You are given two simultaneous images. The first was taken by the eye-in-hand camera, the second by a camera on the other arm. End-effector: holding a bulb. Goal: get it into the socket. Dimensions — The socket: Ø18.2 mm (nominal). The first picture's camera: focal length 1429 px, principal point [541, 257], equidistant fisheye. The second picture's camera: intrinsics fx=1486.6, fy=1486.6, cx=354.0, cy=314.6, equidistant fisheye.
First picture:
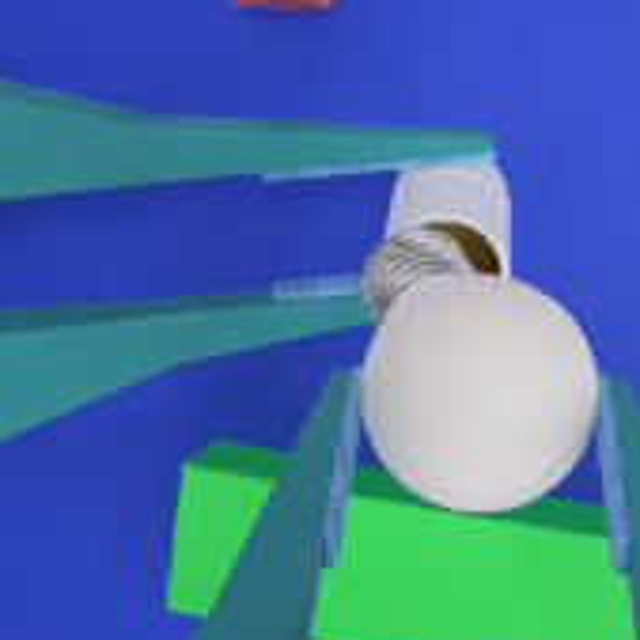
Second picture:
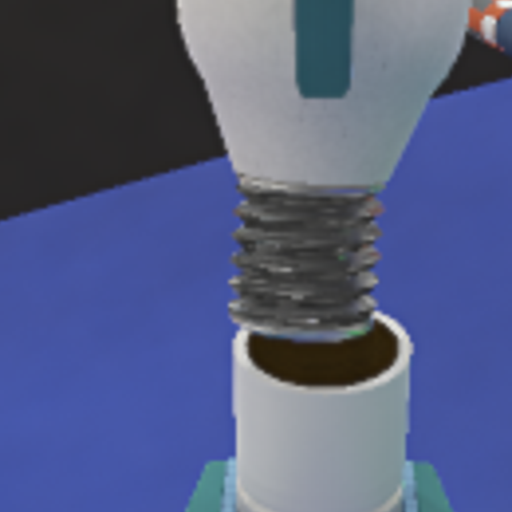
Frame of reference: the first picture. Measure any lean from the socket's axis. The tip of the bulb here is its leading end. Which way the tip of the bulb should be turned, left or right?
It should be turned to the right.

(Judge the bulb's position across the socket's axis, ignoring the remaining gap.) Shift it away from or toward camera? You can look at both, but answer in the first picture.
Away

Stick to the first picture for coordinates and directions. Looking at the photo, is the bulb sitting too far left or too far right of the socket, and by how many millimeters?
Too far left, 5.0 mm
